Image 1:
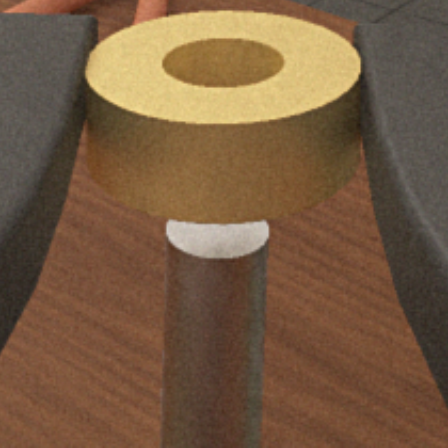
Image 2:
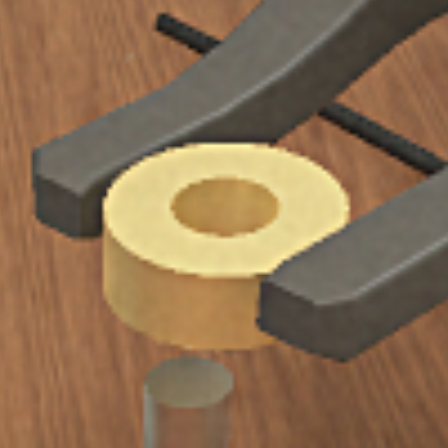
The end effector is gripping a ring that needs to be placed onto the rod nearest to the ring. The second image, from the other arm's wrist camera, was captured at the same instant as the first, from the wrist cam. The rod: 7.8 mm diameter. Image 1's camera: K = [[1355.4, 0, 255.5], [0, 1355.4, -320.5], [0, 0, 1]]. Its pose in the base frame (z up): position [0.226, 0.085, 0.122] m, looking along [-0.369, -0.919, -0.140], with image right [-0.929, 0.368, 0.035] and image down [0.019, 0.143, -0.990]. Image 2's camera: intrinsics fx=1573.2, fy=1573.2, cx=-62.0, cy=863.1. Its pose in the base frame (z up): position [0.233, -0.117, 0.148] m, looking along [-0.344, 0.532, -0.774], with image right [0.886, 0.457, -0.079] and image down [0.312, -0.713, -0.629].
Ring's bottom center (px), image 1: (223, 155)
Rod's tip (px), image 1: (217, 229)
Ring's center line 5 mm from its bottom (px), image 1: (223, 88)
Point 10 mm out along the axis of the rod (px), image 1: (221, 103)
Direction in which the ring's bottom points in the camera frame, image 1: [0.00, 0.99, 0.13]
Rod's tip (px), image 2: (188, 381)
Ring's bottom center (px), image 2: (218, 283)
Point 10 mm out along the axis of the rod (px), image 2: (194, 277)
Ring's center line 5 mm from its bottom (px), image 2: (223, 229)
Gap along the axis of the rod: 7.7 mm
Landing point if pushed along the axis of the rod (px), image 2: (213, 363)
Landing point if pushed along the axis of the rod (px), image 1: (220, 255)
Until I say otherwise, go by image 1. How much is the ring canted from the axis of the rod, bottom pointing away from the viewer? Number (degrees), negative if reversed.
-1
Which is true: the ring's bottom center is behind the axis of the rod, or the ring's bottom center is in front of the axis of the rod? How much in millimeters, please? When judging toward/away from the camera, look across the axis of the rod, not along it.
In front, 3.5 mm
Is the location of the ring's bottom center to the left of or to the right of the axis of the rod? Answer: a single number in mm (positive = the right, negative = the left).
0.3
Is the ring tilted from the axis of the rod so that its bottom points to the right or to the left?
Right
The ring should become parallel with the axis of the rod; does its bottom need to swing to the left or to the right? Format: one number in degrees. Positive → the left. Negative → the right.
2
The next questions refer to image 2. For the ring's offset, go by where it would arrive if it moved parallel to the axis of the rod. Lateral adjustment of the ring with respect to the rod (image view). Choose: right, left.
Left
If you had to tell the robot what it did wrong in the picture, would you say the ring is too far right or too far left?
I'd say it's too far right.
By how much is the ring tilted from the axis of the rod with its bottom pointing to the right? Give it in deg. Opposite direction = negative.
-1
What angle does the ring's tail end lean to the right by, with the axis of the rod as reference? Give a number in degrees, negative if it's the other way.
1
